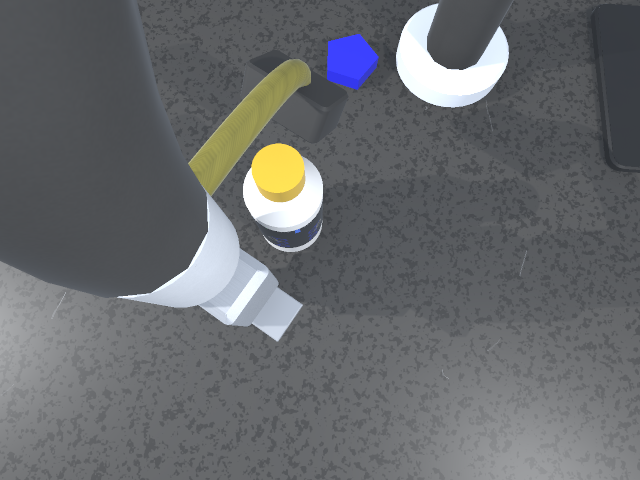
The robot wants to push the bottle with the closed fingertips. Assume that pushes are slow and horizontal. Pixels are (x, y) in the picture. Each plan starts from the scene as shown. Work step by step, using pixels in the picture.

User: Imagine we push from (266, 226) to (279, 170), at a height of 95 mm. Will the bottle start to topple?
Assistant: Center of mass: (286, 203)
The push is 95 mm up, and the edge of the base is 24 mm past the center of mass.
Tipping takes table friction over about 0.3, and most tables have more.
Answer: Yes.

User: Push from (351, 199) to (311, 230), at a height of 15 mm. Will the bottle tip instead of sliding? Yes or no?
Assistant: Center of mass: (286, 203)
The push is 15 mm up, and the edge of the base is 24 mm past the center of mass.
Tipping takes table friction over about 1.6, and most tables have less.
Answer: No

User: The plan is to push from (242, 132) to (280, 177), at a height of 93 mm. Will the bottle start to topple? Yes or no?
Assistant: Center of mass: (286, 203)
The push is 93 mm up, and the edge of the base is 24 mm past the center of mass.
Tipping takes table friction over about 0.3, and most tables have more.
Answer: Yes
